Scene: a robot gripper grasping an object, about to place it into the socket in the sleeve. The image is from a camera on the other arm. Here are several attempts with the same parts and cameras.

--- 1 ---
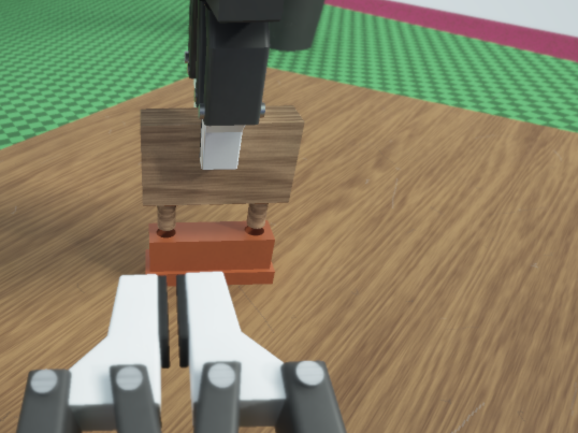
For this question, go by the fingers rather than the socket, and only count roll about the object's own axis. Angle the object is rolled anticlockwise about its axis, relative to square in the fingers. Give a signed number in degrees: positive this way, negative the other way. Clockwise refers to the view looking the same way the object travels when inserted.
0
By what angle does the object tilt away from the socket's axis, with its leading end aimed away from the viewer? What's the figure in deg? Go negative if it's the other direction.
0
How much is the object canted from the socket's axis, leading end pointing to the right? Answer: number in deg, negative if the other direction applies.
0
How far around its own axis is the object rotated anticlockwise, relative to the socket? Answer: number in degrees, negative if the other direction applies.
0
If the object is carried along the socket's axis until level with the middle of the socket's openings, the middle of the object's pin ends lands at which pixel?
(210, 231)

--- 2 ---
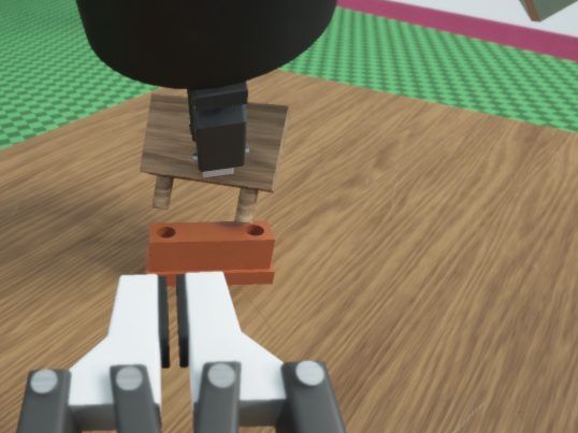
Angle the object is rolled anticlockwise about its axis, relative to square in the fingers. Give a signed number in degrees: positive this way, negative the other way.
-36
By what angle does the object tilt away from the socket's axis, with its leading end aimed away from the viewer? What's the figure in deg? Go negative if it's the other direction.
-31
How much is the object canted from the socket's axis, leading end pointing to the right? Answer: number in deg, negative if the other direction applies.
-6
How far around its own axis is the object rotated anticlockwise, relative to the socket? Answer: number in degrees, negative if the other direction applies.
-23
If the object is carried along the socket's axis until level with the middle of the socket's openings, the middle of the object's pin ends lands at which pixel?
(200, 220)

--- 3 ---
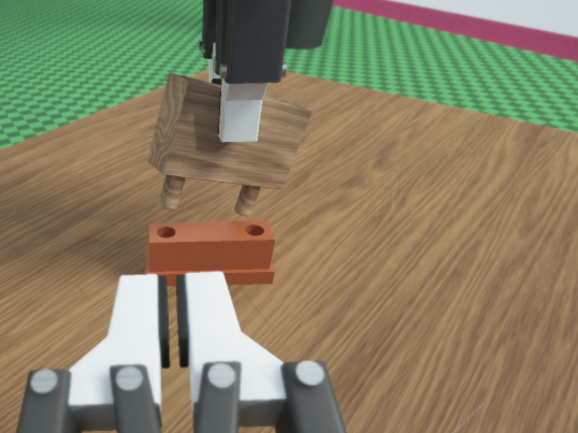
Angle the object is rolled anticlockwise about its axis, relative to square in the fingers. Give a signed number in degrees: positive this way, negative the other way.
22
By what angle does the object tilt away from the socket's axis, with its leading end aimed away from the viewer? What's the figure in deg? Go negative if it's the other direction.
-14
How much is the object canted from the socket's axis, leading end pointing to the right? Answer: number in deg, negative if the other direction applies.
-13
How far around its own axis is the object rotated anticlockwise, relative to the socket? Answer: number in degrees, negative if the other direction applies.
22
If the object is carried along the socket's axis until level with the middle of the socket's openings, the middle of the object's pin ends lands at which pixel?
(205, 228)

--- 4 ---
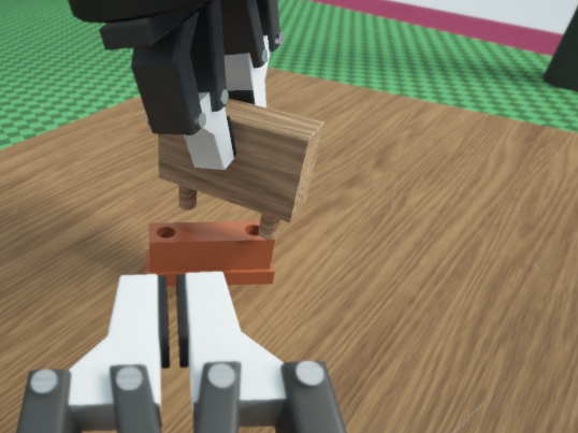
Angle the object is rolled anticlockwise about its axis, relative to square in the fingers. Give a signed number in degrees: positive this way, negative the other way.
-1
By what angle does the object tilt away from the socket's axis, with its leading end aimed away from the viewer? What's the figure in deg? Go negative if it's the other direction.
4
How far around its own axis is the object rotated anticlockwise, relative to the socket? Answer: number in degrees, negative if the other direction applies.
-35
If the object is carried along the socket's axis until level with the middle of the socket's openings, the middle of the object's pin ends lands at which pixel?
(224, 230)
